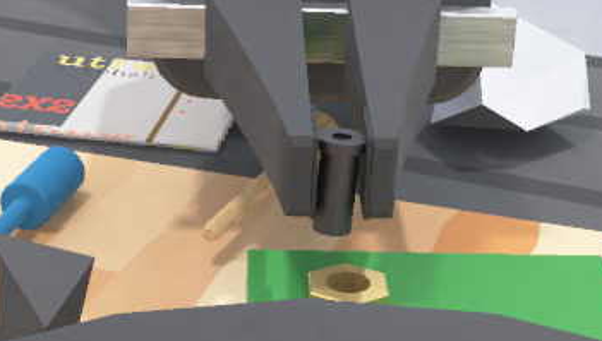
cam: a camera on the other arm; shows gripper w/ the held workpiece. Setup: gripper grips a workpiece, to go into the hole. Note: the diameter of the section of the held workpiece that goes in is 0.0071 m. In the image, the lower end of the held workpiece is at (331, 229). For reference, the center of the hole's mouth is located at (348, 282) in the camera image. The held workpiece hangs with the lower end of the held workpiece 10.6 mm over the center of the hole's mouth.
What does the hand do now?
Swing the workpiece's top 3° left and 4° towards the camera, pivoting on its tip. Shift the workpiece 3.6 mm right. Then push it straight in.
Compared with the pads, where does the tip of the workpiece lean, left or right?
left
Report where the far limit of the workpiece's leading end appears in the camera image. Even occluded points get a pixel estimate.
(332, 222)
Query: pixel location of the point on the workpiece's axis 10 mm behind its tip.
(337, 176)
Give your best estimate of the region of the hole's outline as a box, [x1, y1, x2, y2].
[325, 271, 370, 293]
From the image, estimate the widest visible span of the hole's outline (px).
45 px
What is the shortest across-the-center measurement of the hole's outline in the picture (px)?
21 px
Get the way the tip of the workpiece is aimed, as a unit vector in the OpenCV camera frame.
[-0.10, 0.93, 0.36]
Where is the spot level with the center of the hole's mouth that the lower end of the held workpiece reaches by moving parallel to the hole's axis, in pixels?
(328, 281)
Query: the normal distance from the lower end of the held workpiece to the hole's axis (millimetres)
3.6 mm
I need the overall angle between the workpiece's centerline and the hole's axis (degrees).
5°
